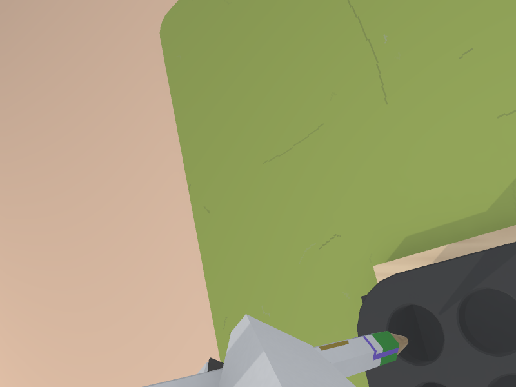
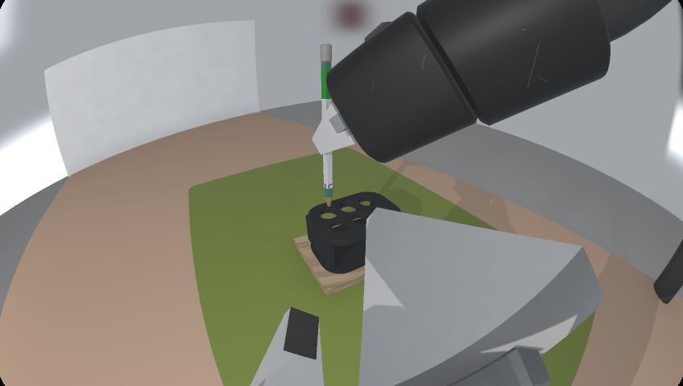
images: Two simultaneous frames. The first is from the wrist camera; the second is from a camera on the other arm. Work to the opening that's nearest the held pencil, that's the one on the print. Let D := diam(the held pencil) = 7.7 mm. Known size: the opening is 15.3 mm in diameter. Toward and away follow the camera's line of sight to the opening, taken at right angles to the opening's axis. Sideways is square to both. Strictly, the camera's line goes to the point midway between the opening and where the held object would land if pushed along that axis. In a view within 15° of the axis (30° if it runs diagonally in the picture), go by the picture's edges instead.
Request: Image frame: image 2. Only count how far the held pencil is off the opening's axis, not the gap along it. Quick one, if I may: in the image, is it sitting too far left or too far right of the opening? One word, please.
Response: right
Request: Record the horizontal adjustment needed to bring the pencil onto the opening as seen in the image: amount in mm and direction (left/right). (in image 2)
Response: 0.8 mm left
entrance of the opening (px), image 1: (414, 334)
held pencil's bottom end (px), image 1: (409, 339)
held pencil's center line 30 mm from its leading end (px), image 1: (348, 356)
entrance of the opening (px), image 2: (328, 213)
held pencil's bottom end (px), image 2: (329, 209)
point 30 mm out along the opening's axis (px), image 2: (327, 181)
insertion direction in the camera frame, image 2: [0.00, 0.86, 0.51]
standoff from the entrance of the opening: 4.3 mm
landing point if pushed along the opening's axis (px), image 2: (329, 213)
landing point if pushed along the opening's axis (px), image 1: (416, 337)
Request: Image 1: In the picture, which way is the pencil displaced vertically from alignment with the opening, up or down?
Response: Down
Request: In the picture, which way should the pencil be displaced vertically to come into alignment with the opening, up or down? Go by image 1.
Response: Up
